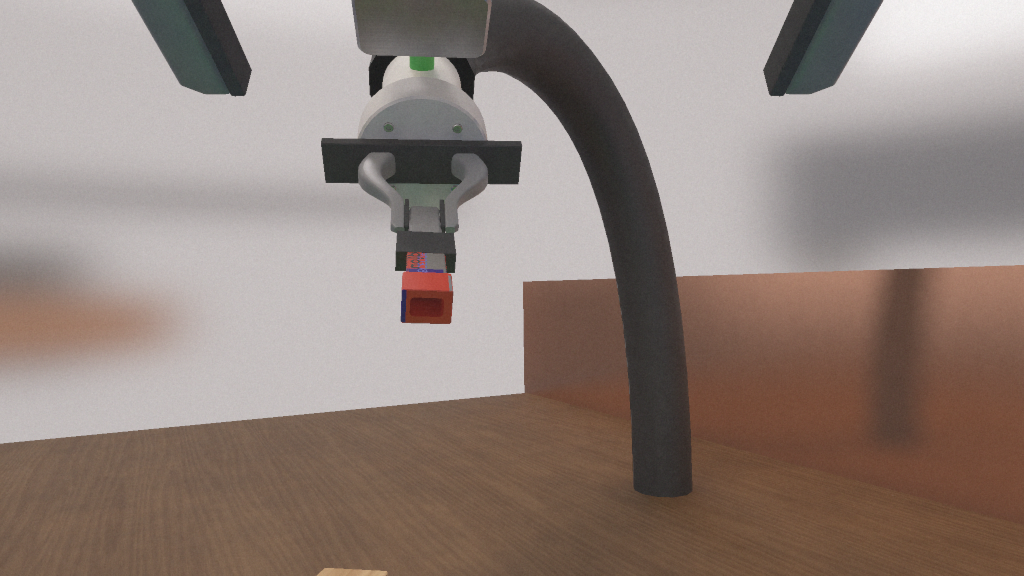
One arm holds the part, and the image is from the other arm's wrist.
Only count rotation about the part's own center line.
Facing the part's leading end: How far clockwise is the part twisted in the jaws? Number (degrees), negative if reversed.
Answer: +3

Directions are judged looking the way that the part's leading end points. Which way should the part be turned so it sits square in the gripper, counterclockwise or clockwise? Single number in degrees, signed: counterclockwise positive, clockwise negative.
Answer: -3

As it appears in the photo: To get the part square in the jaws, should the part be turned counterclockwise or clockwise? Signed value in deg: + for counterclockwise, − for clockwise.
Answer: +3
